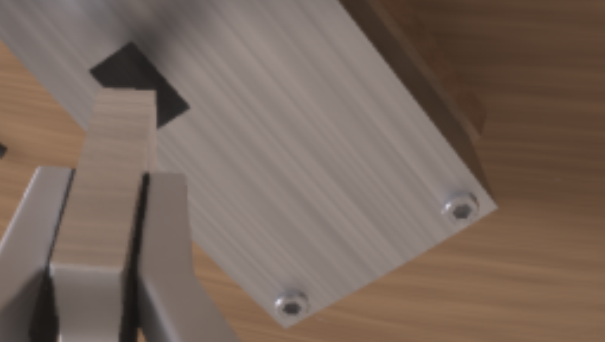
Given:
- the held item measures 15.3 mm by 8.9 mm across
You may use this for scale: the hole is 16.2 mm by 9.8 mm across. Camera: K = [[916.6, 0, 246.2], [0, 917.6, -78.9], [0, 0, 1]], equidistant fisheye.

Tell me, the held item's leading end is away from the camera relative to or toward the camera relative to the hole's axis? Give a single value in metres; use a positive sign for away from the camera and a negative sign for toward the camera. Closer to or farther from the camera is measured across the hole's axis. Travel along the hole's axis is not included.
0.001
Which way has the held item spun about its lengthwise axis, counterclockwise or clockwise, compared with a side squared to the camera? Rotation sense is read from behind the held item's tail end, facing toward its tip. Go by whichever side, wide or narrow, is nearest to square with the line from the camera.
Counterclockwise
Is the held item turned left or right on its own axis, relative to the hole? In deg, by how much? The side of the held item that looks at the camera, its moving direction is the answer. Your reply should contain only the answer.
Right, 39°
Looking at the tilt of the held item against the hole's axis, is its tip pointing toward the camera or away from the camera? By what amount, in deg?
Toward, 1°
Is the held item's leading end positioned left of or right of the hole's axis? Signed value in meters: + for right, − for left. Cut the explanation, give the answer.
-0.001
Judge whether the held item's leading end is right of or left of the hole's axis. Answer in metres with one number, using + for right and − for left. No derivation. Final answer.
-0.001
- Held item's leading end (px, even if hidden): [129, 128]
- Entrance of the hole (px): [139, 89]
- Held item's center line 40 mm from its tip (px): [92, 300]
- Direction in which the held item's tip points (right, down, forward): [0.01, -0.35, 0.94]
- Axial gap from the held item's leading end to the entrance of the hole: 0.012 m
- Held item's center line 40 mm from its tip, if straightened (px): [96, 296]
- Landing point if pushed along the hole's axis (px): [136, 92]
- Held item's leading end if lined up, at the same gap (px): [132, 125]
